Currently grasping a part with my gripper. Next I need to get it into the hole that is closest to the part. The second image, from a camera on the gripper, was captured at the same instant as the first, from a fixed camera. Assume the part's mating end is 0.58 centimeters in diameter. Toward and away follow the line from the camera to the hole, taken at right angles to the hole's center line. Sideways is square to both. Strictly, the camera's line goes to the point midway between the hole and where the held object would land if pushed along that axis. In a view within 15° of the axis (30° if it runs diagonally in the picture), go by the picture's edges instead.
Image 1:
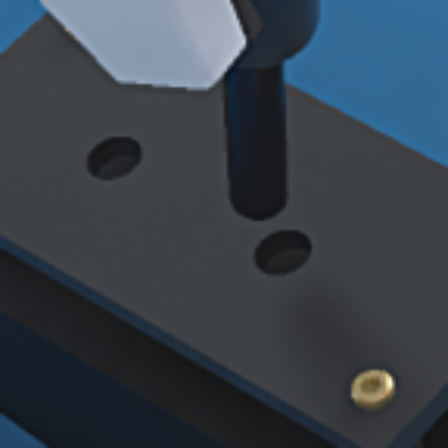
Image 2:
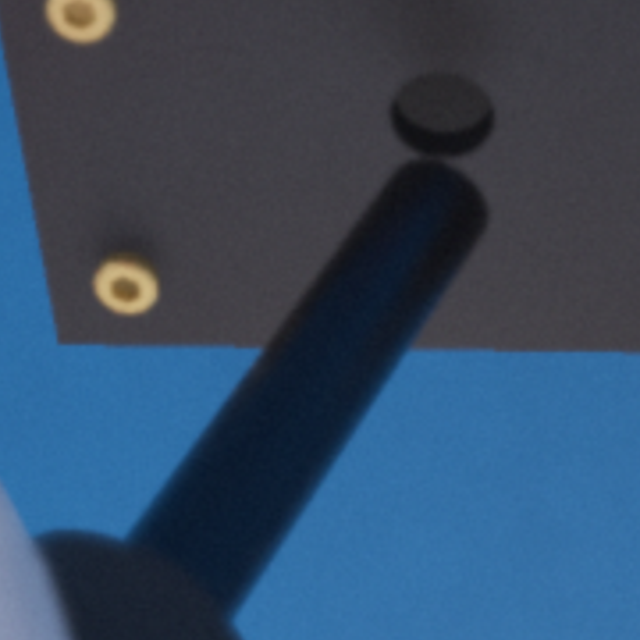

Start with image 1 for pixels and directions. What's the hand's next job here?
Swing the part's back end 10 degrees to the left and 17 degrees away from the viewer, pivoting on its tip. Then guide it straight in.
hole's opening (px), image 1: (282, 252)
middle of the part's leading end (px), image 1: (258, 194)
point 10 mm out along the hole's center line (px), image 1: (255, 187)
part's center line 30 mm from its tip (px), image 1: (251, 34)
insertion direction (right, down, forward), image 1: [0.15, 0.59, 0.79]
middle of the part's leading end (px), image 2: (437, 203)
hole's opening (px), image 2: (442, 116)
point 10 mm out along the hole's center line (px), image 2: (435, 215)
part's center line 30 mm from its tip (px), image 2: (180, 575)
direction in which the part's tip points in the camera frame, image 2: [0.53, -0.46, 0.71]
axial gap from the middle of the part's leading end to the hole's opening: 8.8 mm
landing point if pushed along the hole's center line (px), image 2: (442, 117)
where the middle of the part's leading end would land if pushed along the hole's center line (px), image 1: (283, 251)
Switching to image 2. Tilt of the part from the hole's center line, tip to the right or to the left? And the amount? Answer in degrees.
right, 20 degrees
